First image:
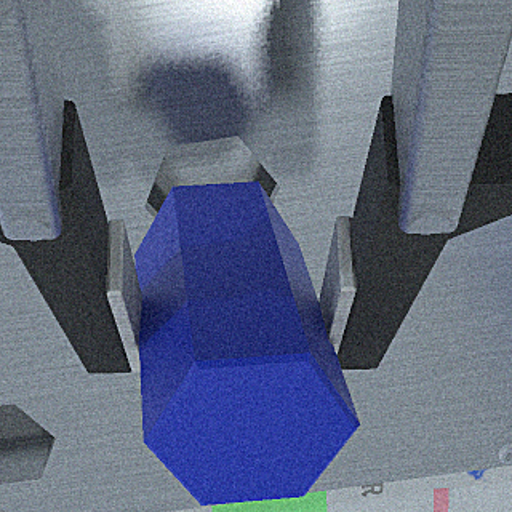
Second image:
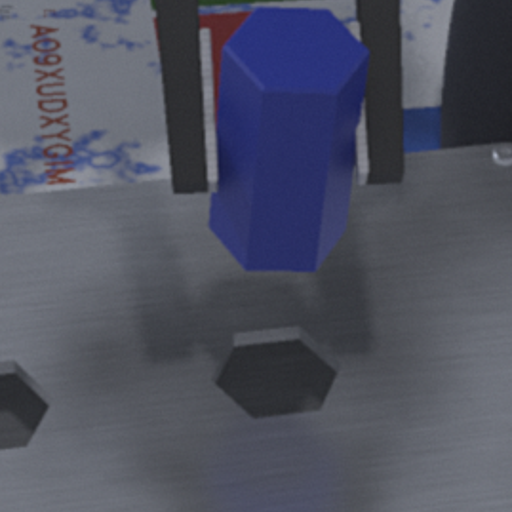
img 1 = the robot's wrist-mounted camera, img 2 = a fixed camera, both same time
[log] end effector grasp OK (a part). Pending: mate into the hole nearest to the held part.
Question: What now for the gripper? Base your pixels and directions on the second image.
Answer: Tilt the part's tail end 3° left, pivoting on its tip. Roll it 7° counterclockwise, as seen from its tail end. Shift the part 0.6 mm right and 8.2 mm closer to the camera. Then guide it straight in.
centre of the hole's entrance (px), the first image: (212, 197)
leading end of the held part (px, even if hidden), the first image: (216, 247)
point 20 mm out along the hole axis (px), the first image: (214, 237)
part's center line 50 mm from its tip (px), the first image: (248, 410)
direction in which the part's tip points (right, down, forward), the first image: [-0.11, -0.58, 0.81]
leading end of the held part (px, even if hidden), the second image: (277, 230)
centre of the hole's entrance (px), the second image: (276, 371)
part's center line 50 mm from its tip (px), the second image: (294, 68)
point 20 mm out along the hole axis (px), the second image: (277, 314)
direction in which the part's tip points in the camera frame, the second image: [-0.11, 0.67, 0.74]
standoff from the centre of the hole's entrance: 39.4 mm
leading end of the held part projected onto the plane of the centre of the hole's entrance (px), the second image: (274, 346)
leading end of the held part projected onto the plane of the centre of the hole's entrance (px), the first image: (210, 164)

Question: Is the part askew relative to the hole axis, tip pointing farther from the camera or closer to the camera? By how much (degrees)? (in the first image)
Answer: closer, 1°

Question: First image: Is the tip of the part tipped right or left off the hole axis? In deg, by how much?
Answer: left, 3°
